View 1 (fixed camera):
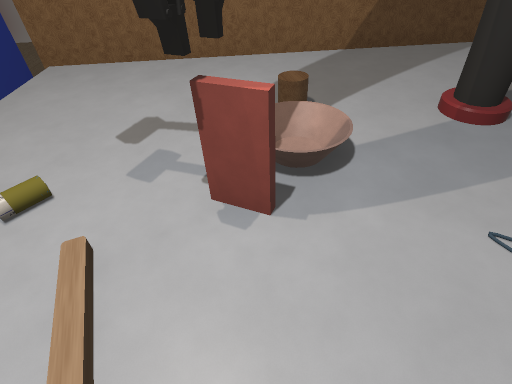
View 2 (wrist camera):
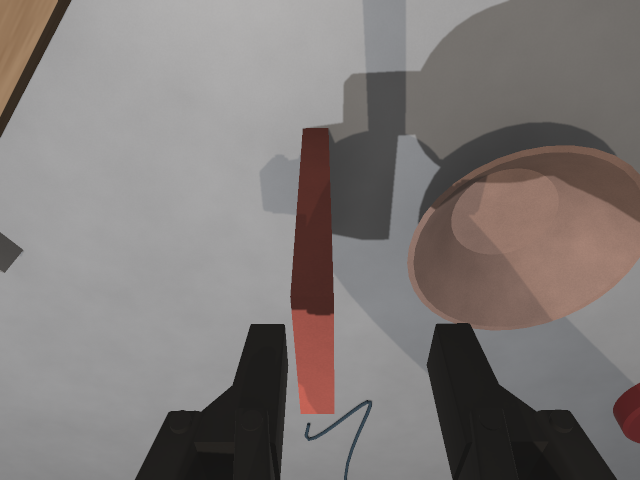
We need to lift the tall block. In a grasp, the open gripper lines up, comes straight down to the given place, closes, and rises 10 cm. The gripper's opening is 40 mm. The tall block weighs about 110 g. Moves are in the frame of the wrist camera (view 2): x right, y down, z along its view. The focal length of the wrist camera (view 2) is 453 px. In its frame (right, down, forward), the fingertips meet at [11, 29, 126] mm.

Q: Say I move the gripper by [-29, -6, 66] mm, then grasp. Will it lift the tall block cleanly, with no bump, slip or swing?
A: No

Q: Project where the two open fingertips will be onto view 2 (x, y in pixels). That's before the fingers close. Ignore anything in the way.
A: [228, 296] and [323, 295]

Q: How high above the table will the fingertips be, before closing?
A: 94 mm
